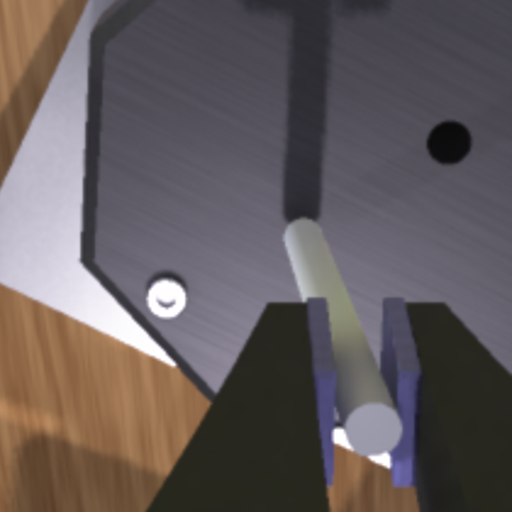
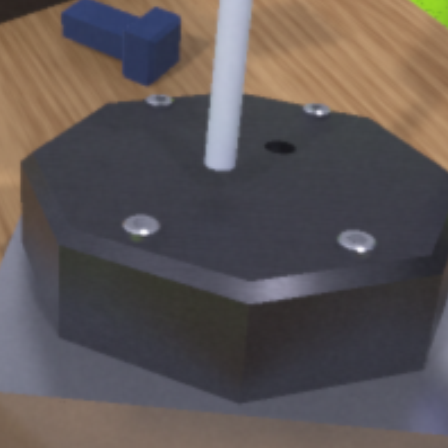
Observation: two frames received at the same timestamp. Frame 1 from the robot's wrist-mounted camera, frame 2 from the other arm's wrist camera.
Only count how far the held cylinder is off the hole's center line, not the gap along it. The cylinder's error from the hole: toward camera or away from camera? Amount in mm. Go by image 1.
Away from camera, 4 mm.
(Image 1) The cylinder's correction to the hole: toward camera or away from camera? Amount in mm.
Toward camera, 4 mm.
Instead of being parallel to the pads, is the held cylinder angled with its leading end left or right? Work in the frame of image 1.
Left
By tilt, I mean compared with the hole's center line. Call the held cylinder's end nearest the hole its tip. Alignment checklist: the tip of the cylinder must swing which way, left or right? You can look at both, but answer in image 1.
right
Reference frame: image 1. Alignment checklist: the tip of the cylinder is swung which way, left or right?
left
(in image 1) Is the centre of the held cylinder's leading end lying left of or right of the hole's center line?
Left
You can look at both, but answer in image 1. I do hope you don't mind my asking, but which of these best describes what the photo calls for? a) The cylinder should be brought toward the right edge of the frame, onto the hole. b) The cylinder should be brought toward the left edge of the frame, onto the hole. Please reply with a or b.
a
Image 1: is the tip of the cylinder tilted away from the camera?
yes
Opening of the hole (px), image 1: [449, 142]
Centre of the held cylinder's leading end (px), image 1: [303, 237]
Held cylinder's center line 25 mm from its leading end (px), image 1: [326, 301]
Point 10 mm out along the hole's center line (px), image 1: [461, 165]
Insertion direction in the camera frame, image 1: [0.00, -0.37, 0.93]
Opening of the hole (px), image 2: [280, 147]
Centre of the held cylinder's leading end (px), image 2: [219, 164]
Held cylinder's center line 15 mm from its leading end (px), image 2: [230, 59]
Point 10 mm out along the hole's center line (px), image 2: [286, 87]
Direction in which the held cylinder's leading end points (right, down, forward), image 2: [-0.04, 0.94, 0.34]
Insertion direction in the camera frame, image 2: [-0.01, 0.92, 0.40]
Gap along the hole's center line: 0.004 m
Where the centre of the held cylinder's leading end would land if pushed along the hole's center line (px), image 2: [217, 188]
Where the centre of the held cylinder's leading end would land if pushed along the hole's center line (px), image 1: [302, 227]
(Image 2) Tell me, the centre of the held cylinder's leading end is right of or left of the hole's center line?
Left
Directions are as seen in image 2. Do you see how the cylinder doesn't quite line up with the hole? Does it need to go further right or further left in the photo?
It needs to go further right.
